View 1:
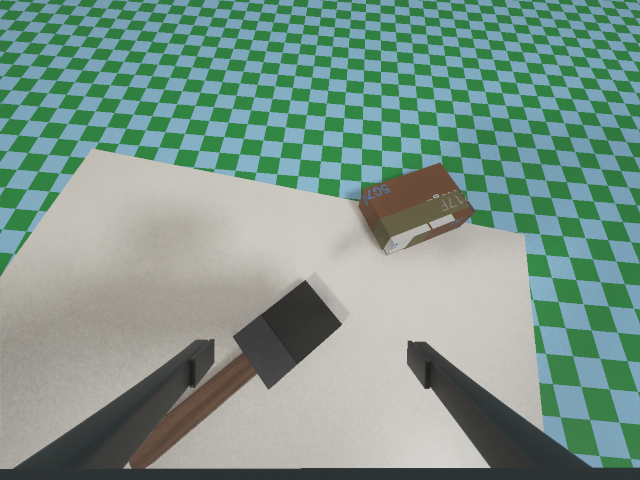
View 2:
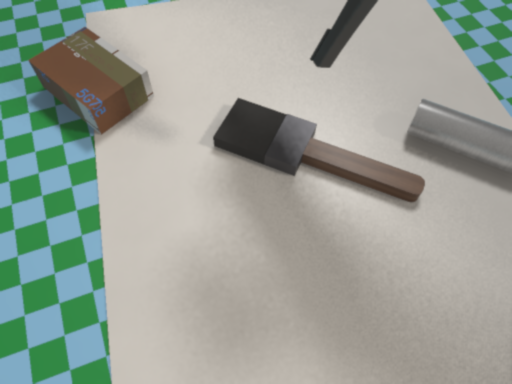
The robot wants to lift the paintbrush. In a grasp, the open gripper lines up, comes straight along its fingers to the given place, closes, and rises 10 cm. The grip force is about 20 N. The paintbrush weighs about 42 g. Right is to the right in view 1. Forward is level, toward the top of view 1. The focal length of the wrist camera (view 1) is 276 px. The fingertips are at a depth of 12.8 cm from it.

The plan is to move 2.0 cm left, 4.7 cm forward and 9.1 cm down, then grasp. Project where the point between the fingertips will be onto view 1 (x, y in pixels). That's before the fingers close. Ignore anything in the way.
(288, 294)

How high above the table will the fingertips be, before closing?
0.8 cm

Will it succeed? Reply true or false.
false

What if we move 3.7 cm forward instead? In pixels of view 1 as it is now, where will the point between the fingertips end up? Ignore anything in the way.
(312, 273)

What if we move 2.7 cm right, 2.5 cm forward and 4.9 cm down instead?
(351, 313)

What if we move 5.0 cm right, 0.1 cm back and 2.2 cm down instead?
(404, 354)

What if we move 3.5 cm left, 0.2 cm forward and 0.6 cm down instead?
(240, 347)
